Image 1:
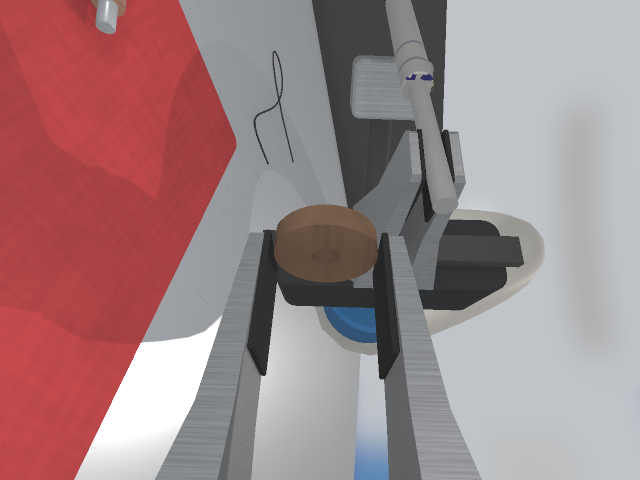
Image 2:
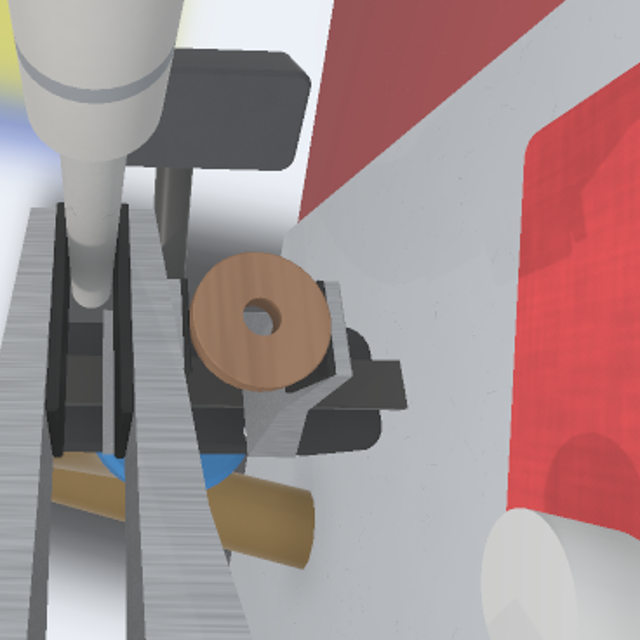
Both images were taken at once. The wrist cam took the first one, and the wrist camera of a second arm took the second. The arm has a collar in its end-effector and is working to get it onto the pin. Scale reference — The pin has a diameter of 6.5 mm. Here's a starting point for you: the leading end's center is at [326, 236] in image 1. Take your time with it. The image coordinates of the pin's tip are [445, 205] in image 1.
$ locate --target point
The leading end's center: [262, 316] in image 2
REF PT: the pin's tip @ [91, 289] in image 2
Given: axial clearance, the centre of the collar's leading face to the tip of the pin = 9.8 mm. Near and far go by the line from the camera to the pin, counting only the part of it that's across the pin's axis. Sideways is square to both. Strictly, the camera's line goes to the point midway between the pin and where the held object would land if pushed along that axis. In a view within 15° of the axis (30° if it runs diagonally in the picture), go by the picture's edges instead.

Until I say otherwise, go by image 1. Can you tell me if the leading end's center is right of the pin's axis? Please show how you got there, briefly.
Leading end at [326, 236], pin at [445, 205]
Gap along the axis ≈ 9.8 mm
Pushed straight on, it lands at [326, 207]
Its miss has a component of 118.0 px left
Scale that way ≈ 3.85 px/mm
Offset = 118.0 / 3.85 = 30.6 mm
Answer: no

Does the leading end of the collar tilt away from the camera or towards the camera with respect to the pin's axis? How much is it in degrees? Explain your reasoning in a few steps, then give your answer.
If it were straight, the collar would be seen about 53° from end-on
It's seen about 53° from end-on
Its tail end leans 53 - 53 = 0°
Answer: 0°

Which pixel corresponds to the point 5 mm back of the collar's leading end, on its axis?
[325, 253]

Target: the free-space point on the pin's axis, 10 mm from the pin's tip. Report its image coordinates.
[452, 236]

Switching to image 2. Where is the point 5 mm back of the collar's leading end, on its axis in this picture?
[255, 322]

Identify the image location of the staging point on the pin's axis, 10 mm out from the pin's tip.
[91, 304]

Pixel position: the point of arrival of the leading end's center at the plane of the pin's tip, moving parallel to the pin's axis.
[277, 302]

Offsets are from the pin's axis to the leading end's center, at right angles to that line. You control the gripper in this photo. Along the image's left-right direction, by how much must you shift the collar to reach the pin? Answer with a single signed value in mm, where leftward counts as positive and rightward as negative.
+28.0 mm
